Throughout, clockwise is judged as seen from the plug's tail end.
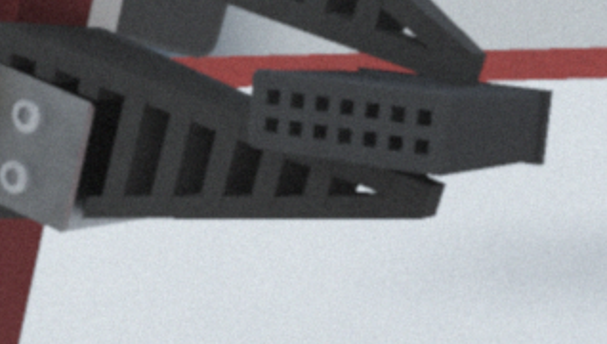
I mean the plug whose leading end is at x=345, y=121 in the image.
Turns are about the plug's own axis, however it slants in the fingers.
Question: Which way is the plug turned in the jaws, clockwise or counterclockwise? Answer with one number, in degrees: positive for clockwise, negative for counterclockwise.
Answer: 12.7
